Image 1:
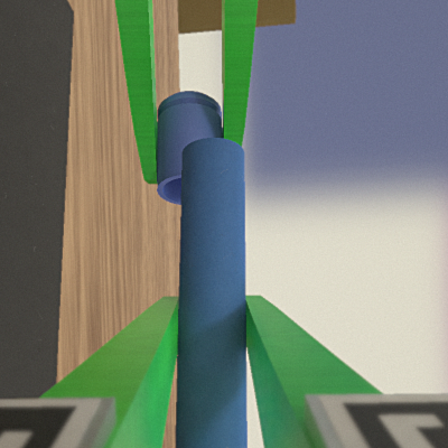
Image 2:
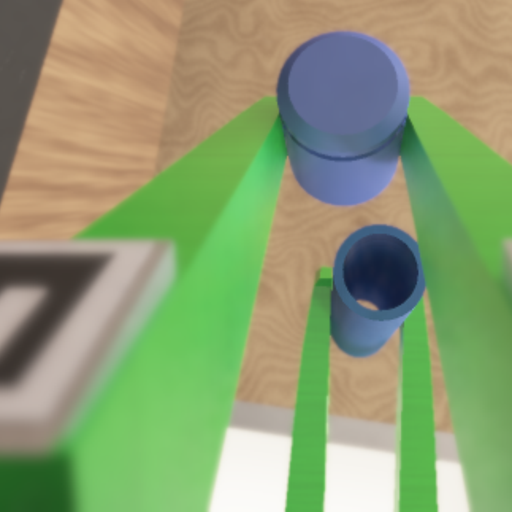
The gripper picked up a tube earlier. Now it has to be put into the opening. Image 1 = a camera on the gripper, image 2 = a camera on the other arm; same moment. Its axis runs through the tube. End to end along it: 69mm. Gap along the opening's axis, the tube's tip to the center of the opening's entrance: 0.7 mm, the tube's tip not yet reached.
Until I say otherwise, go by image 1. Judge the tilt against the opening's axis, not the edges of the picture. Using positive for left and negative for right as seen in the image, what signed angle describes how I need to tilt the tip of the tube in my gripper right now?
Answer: 2°
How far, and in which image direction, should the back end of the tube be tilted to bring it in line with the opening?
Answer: 2° to the right
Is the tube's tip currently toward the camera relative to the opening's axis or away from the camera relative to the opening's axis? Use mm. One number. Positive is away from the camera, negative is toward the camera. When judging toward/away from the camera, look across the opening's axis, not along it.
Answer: -18.5
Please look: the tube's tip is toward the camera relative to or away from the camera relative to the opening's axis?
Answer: toward
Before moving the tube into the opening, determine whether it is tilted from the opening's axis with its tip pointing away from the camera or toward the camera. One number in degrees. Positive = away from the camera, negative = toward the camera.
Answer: -1
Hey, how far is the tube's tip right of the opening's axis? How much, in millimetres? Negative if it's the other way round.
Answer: 5.7
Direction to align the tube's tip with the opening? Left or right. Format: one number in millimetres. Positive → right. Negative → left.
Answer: -5.7
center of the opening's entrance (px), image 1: (190, 190)
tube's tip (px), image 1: (213, 155)
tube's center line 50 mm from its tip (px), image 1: (211, 374)
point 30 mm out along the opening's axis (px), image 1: (191, 300)
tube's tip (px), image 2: (380, 271)
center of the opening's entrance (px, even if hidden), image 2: (343, 152)
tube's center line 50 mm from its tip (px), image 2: (363, 315)
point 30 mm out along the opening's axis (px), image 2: (344, 206)
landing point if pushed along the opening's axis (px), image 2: (380, 270)
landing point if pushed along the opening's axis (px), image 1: (213, 152)
